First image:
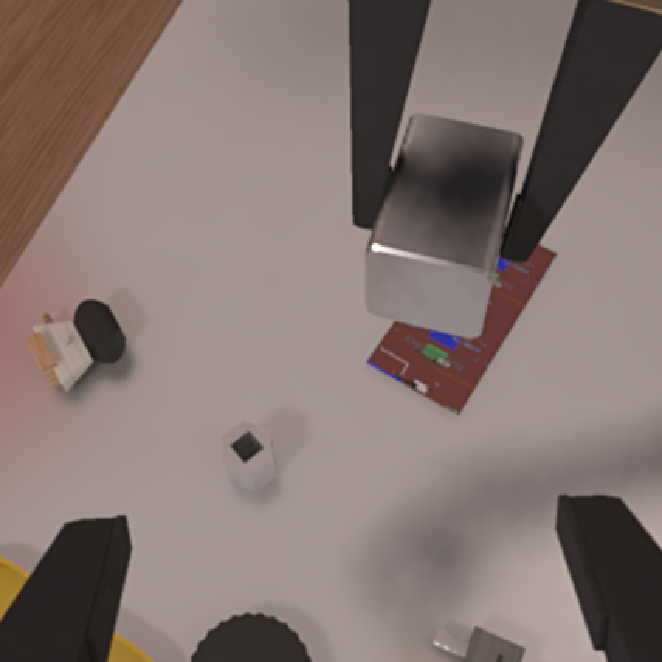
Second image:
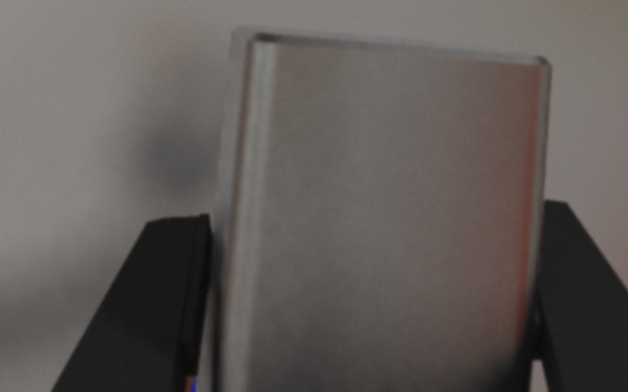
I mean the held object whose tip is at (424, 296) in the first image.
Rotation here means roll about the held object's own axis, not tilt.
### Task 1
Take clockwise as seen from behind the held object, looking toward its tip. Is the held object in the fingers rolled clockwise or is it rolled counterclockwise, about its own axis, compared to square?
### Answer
Clockwise
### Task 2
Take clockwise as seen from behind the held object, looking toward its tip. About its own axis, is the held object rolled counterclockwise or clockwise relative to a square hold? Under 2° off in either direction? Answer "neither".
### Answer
Clockwise
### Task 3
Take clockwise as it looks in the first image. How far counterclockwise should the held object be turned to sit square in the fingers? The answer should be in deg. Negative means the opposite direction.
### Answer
-10
